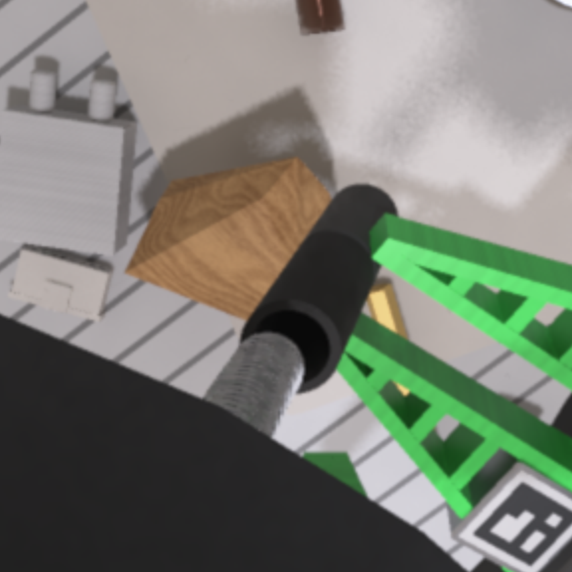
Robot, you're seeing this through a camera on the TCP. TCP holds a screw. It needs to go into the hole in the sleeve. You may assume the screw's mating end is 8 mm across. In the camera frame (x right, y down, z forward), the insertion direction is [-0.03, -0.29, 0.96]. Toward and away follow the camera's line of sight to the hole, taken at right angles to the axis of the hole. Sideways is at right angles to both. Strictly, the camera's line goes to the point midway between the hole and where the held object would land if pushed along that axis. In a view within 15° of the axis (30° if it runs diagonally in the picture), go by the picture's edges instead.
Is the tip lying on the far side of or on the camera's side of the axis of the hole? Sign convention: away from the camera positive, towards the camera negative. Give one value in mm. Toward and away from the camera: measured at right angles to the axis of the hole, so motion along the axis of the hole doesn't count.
+2.1
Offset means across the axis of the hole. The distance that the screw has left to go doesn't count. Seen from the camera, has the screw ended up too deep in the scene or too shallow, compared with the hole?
Too deep
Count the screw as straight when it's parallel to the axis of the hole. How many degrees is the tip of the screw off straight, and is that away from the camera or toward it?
2.0°, away from the camera
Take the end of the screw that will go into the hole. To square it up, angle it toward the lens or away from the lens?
Toward the lens
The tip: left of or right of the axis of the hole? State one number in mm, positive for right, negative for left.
-1.1
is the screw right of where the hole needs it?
no
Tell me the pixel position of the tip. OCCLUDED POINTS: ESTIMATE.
(269, 365)
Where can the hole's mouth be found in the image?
(290, 347)
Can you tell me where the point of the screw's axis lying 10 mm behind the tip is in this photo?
(250, 397)
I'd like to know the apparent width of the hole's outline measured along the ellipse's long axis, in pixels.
81 px
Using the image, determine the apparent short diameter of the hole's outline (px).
73 px
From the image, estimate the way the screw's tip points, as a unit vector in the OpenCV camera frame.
[-0.04, -0.26, 0.97]
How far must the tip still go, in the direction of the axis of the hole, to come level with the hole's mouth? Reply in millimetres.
2.3 mm
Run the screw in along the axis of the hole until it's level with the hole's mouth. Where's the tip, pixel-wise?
(273, 357)
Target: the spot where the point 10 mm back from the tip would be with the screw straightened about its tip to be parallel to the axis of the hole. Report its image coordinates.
(248, 399)
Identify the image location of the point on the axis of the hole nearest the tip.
(286, 354)
